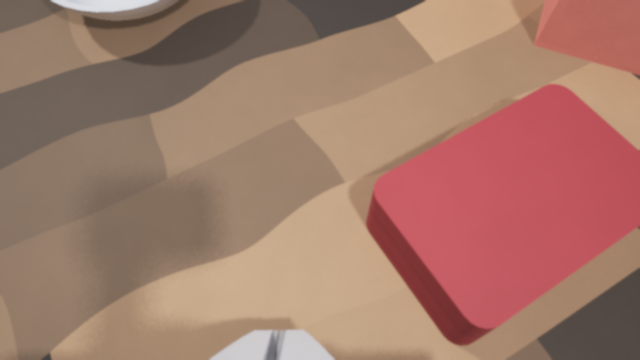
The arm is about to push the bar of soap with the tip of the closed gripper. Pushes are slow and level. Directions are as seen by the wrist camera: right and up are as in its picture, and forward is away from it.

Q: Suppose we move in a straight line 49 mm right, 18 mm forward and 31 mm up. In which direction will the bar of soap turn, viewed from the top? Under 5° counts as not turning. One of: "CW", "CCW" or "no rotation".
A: no rotation

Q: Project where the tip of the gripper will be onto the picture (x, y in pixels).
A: (432, 237)

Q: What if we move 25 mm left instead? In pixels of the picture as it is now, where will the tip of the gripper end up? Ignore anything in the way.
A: (193, 349)

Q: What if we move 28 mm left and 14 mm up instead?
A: (184, 302)
